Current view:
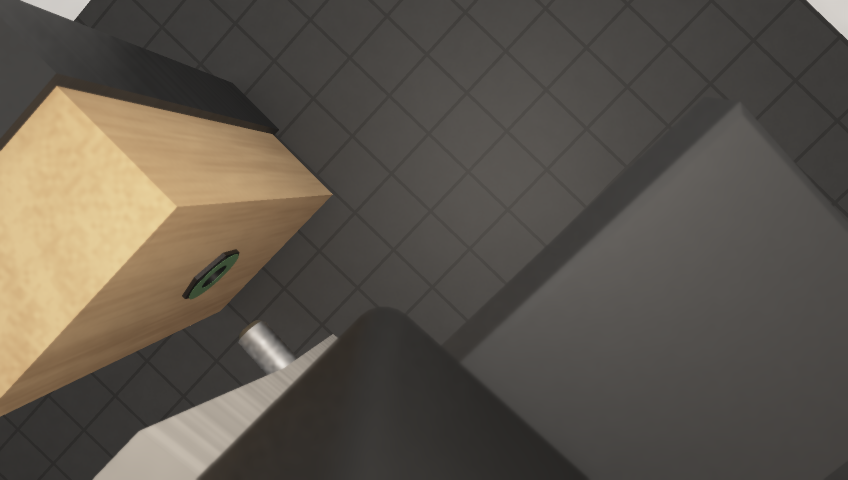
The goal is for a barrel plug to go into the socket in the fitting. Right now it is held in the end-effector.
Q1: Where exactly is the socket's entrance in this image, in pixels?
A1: (214, 276)
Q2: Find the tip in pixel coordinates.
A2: (248, 328)
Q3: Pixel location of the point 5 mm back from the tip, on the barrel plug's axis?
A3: (268, 350)
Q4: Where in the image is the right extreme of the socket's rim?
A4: (226, 265)
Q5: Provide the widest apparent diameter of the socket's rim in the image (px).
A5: 33
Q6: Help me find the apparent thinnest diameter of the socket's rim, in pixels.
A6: 6
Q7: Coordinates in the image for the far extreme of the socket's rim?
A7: (216, 278)
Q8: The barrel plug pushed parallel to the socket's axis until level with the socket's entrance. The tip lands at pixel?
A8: (197, 277)
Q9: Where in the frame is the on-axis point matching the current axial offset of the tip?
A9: (260, 323)
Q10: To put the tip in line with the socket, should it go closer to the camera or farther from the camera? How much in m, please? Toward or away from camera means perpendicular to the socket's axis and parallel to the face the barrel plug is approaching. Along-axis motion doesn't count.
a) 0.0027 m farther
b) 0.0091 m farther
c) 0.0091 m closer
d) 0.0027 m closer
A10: b
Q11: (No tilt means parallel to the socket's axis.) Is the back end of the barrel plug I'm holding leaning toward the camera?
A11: Yes.
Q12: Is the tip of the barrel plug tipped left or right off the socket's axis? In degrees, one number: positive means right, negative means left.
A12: 3
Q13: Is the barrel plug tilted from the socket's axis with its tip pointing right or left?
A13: Right
